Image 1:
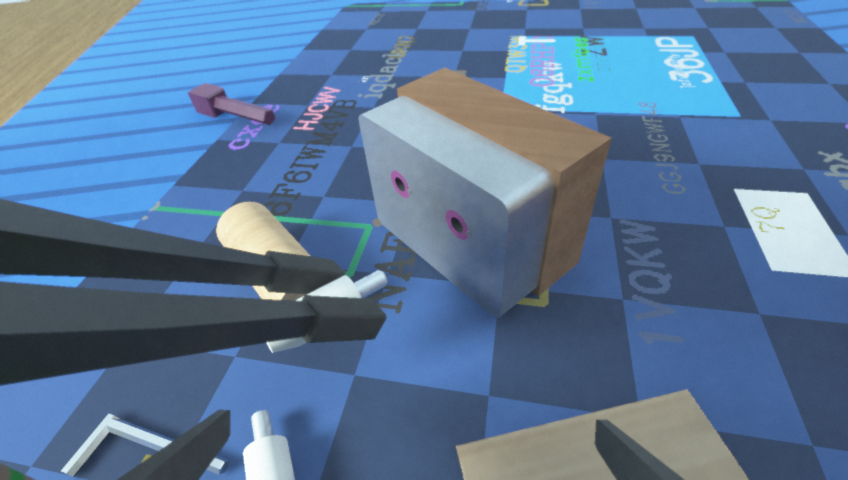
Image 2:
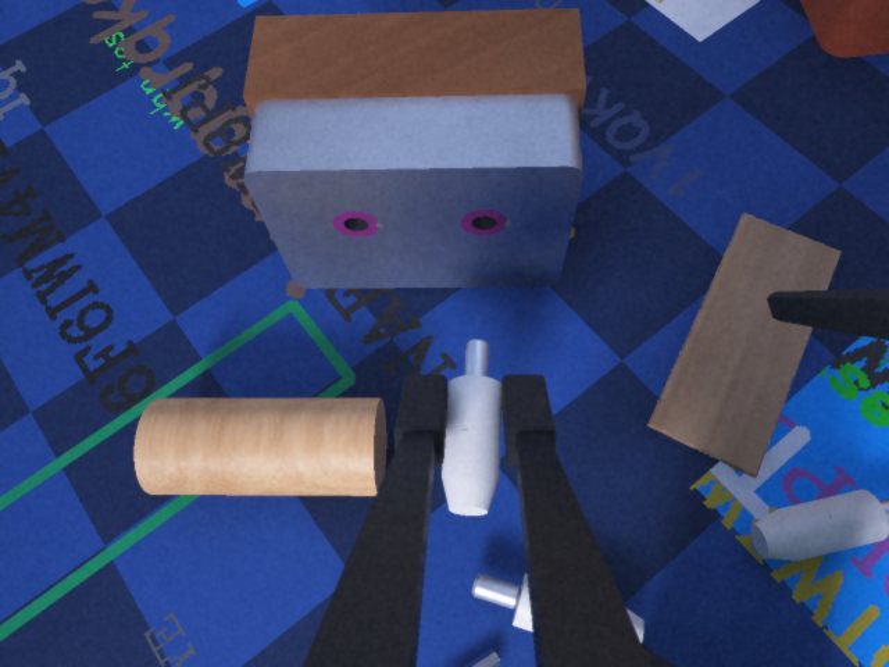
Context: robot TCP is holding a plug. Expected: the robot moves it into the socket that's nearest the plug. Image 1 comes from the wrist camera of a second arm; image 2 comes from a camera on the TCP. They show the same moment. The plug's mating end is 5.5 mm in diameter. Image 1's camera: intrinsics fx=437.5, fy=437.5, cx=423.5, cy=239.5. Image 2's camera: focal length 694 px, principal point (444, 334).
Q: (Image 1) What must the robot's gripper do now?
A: Swing the plug's tail end 5° toward the bottom of the picture, pivoting on its leading end. Shift the plug 1.1 mm toward the top of the picture and 4.2 mm nearer to the camera. Then push it straight in.
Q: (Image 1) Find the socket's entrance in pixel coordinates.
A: (456, 225)
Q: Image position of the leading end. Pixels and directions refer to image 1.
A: (384, 276)
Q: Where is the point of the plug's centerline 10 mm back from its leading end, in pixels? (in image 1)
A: (356, 291)
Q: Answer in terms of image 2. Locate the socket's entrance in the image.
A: (484, 223)
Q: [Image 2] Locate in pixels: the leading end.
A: (478, 342)
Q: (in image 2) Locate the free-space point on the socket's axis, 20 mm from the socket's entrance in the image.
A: (485, 296)
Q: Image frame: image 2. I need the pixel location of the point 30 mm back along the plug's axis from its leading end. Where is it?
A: (470, 468)
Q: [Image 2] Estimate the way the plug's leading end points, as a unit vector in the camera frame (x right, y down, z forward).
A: [0.07, -0.89, 0.46]
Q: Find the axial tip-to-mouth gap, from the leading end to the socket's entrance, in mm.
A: 30.0 mm
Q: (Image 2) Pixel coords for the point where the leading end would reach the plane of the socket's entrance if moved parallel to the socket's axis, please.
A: (477, 231)
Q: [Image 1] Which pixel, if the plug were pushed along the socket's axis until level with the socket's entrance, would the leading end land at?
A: (453, 231)
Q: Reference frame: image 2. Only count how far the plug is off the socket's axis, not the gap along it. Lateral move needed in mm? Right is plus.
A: 1.7 mm
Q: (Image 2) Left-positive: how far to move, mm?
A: -1.7 mm
